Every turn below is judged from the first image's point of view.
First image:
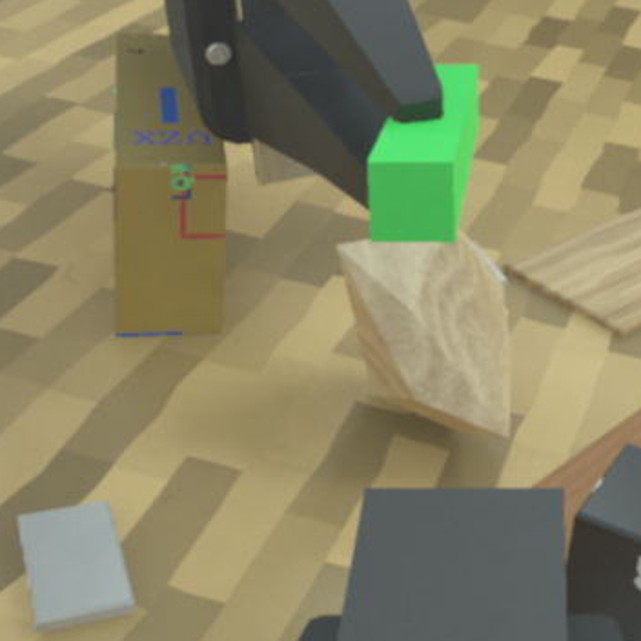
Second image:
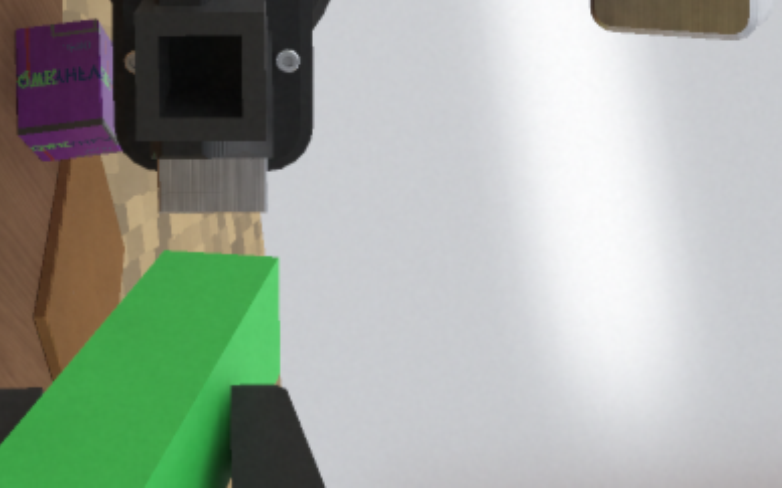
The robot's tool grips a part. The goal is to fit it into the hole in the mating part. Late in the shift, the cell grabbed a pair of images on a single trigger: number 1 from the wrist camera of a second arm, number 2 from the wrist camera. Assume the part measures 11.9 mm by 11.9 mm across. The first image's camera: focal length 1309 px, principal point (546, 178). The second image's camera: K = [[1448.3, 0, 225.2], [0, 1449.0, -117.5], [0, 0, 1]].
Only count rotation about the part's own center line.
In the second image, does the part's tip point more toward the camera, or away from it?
away
